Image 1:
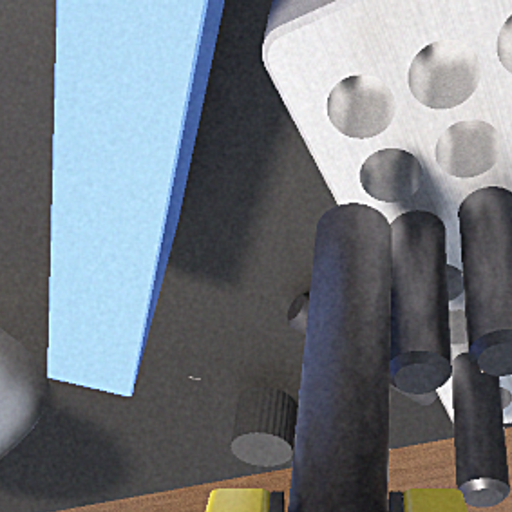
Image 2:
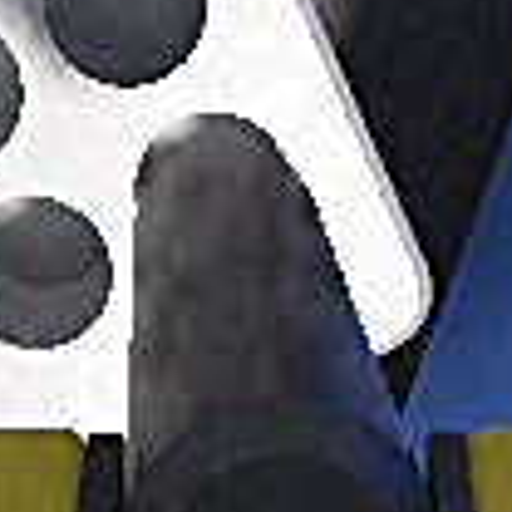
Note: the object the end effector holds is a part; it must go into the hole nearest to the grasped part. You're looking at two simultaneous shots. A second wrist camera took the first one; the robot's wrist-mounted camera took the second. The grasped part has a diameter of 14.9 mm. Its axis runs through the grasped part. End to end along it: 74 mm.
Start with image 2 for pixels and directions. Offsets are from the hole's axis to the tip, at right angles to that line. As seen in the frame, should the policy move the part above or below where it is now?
Below
